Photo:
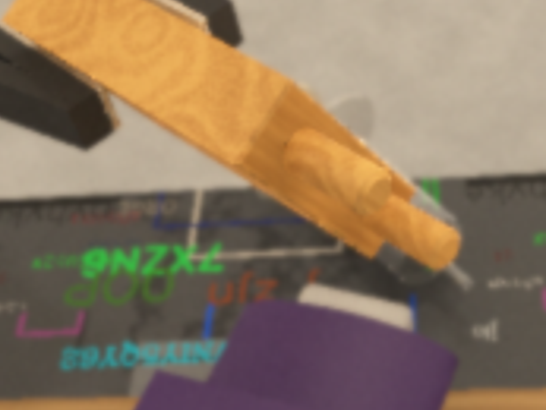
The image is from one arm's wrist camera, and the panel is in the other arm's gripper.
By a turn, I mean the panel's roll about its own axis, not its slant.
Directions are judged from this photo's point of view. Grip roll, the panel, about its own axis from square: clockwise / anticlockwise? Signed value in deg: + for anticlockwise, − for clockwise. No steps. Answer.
27
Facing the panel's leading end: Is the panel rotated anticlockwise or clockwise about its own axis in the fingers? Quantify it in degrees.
anticlockwise, 27 deg
